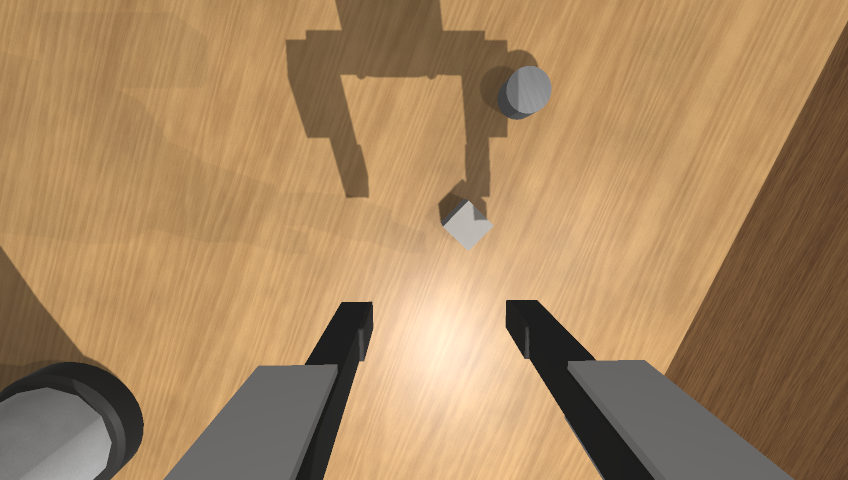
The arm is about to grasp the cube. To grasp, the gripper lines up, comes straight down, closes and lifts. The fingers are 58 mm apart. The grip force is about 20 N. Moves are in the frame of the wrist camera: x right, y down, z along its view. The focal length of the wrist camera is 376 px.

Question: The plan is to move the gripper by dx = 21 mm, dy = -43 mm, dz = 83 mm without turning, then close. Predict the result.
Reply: It's held firmly, and lifts cleanly.

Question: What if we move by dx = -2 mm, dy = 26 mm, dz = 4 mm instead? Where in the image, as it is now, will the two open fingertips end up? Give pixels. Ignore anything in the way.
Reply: [370, 372] and [500, 370]

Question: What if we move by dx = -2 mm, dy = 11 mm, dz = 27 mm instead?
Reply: [376, 325] and [490, 324]

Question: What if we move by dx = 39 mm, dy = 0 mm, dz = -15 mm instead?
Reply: [466, 322] and [610, 320]

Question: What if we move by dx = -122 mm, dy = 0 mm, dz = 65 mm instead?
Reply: [186, 293] and [282, 292]
